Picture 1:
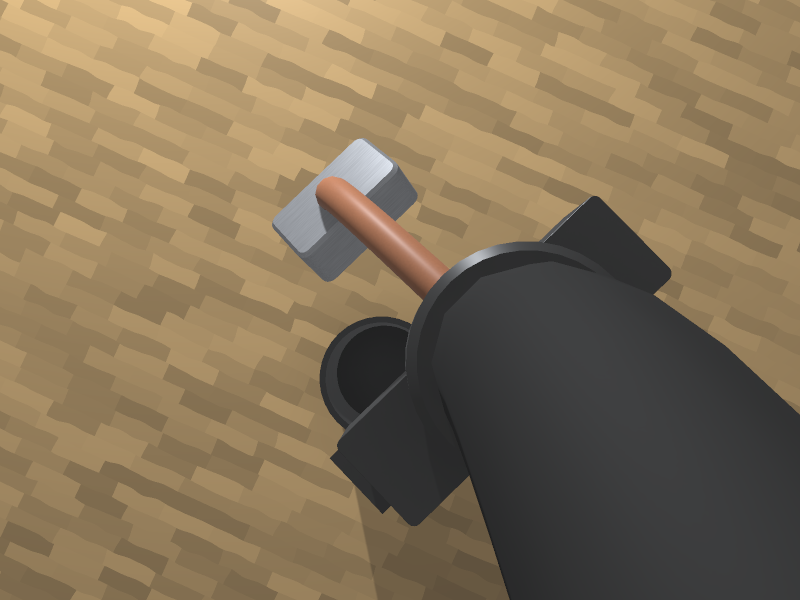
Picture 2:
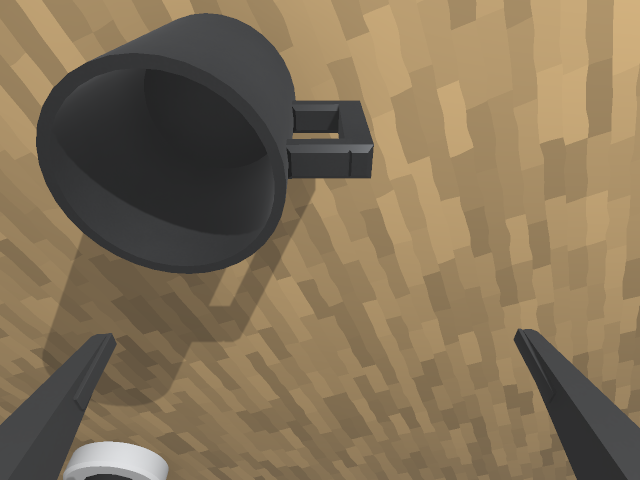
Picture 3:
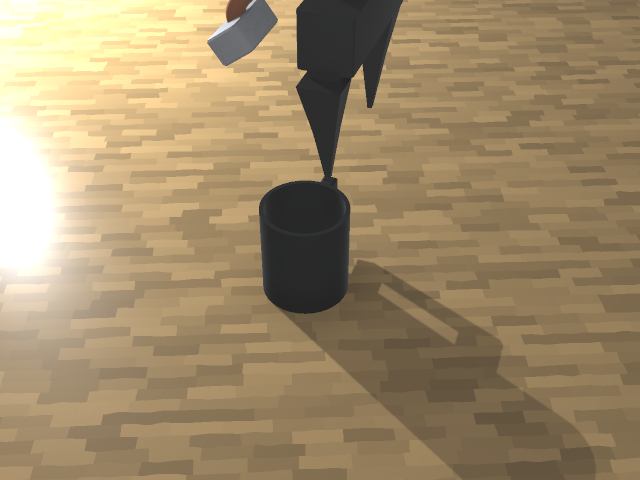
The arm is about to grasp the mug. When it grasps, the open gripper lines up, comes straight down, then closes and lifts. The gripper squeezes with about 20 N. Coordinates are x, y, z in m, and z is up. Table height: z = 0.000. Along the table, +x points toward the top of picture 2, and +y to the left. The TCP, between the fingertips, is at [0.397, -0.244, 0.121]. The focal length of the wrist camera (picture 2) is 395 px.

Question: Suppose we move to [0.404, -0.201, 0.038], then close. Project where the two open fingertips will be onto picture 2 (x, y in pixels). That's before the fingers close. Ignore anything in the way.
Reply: [85, 168] and [331, 166]

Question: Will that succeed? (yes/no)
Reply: yes
